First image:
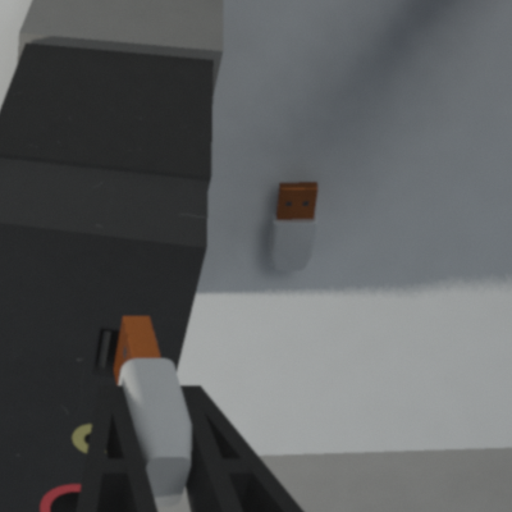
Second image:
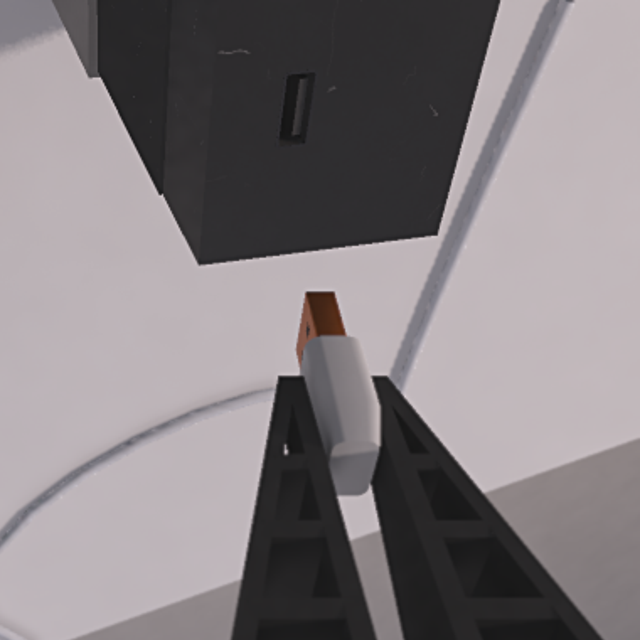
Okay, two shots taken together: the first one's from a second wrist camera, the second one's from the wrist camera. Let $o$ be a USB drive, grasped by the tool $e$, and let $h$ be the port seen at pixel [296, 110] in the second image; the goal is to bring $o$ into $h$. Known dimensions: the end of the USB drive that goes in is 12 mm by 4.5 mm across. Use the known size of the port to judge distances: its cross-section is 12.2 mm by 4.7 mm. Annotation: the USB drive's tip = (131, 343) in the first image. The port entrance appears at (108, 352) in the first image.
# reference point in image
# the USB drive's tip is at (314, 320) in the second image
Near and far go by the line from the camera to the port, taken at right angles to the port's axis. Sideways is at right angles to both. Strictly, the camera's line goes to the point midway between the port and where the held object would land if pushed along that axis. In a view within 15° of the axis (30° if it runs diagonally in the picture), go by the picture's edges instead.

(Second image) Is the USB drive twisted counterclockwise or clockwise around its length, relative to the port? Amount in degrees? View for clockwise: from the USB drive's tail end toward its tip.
0°
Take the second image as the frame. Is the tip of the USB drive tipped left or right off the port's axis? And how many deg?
11° right
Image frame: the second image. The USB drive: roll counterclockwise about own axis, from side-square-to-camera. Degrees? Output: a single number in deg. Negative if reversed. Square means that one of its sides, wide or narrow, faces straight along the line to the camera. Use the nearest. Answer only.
-19
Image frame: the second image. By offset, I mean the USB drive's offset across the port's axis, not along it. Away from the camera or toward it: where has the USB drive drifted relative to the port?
Away from it
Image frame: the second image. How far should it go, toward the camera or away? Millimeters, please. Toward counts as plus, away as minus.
+17 mm
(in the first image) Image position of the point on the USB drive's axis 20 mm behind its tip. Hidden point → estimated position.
(150, 425)
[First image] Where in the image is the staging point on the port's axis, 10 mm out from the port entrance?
(103, 384)
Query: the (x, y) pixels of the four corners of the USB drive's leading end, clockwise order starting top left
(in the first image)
(122, 314), (149, 314), (139, 370), (113, 370)
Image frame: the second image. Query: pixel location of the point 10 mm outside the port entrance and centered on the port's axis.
(319, 139)
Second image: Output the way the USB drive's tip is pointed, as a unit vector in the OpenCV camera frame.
[0.00, -0.68, 0.73]
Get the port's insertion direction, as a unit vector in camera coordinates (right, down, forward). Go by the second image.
[-0.22, -0.66, 0.72]
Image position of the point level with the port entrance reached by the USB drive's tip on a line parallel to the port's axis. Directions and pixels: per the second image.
(262, 235)
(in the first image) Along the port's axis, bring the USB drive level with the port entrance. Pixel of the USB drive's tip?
(140, 261)
